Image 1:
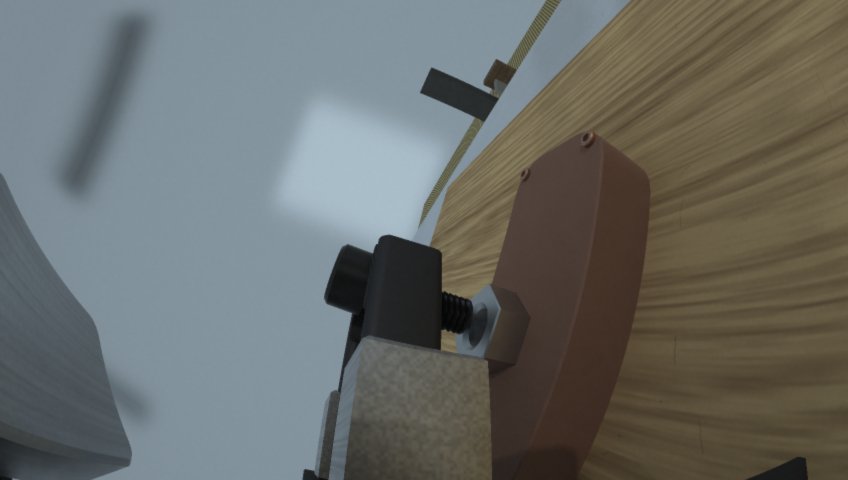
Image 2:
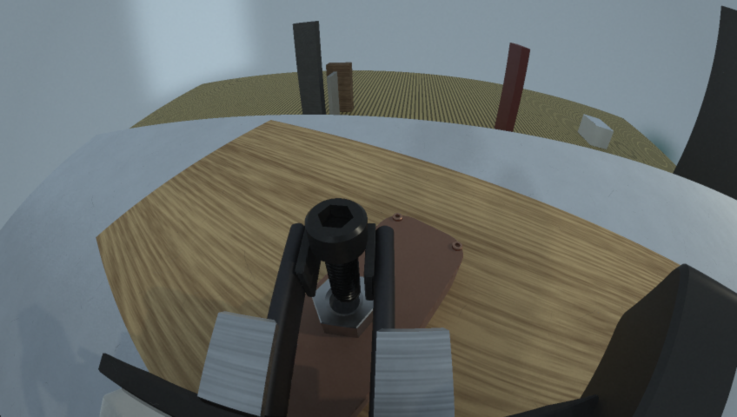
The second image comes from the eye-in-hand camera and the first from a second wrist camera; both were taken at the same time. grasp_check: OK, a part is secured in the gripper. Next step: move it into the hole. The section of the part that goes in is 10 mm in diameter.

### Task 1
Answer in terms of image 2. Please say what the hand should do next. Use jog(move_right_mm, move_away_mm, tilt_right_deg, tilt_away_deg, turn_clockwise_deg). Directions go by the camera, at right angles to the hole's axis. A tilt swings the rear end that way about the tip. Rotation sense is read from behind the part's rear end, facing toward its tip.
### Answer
jog(-1.2, -0.9, 0, 0, 0)
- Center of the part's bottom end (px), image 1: (464, 317)
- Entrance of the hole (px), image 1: (474, 326)
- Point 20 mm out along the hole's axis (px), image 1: (403, 304)
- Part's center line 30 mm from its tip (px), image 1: (353, 279)
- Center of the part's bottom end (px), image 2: (346, 290)
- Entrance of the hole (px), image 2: (344, 298)
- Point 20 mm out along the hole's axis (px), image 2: (338, 265)
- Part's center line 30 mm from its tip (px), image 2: (337, 230)
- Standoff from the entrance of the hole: 3.6 mm
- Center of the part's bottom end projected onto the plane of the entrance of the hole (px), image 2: (347, 296)
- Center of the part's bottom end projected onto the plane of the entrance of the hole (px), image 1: (476, 320)
